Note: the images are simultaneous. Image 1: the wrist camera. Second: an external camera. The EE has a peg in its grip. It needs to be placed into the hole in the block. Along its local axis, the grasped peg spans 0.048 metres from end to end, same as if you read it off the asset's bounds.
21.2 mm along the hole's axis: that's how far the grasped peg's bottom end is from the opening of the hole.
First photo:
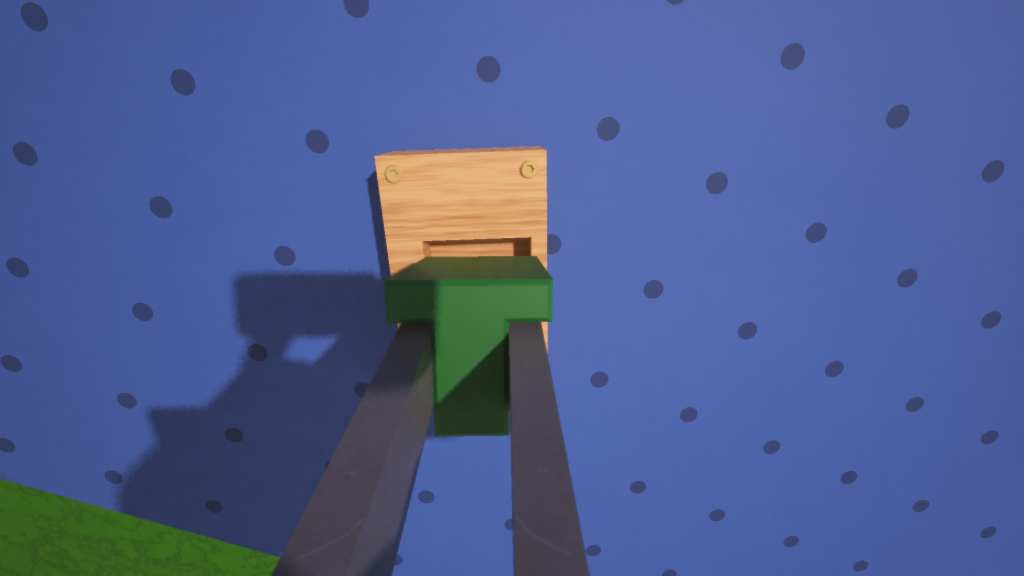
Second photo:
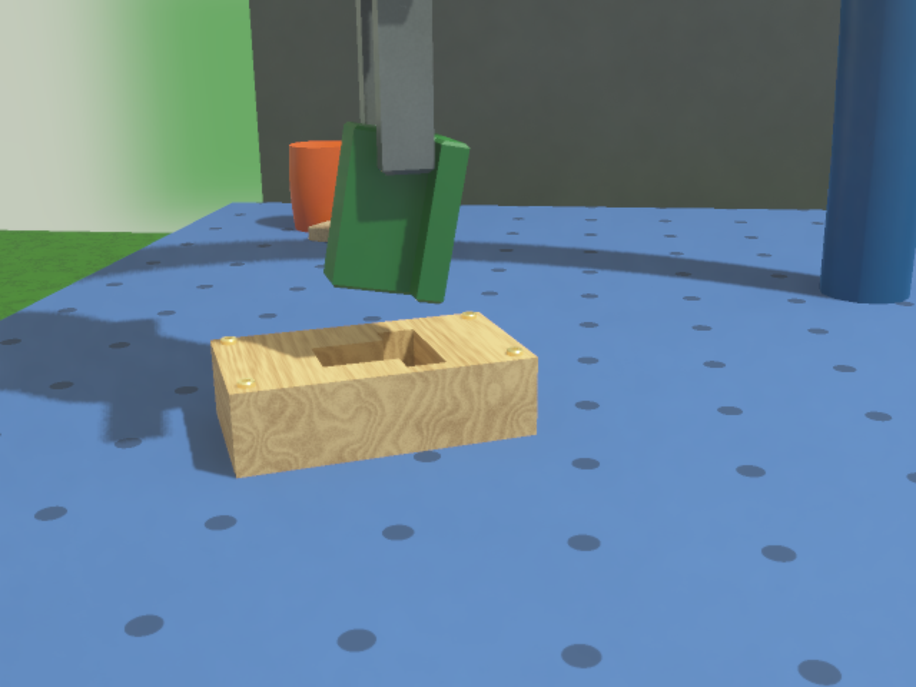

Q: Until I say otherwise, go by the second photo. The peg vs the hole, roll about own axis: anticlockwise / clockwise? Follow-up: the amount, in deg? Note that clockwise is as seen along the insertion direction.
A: 1.7 degrees clockwise

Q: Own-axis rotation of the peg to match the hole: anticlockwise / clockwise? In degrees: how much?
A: 1.7 degrees anticlockwise

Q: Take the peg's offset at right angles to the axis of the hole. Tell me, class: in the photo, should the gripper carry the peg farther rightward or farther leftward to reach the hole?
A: It should carry it farther leftward.

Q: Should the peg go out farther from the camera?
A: Yes

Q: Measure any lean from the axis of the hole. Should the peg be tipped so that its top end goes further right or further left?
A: left

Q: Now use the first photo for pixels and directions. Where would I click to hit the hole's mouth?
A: [480, 290]

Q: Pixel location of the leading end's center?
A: [482, 309]

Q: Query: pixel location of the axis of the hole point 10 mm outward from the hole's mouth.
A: [478, 300]

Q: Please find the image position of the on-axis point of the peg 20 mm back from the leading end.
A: [478, 325]

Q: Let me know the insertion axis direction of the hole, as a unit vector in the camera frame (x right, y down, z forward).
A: [-0.02, -0.35, 0.94]

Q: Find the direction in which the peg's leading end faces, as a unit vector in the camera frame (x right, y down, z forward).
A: [-0.01, -0.17, 0.99]

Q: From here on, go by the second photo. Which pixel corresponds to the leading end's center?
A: [378, 287]

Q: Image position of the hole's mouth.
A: [374, 351]

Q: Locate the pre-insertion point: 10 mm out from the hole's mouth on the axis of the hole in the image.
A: [372, 320]

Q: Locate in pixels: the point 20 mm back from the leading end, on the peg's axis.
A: [388, 223]

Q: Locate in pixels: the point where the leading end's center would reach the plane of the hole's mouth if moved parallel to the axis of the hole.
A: [381, 352]

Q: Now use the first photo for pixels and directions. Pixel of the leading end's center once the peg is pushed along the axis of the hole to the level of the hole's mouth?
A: [485, 285]
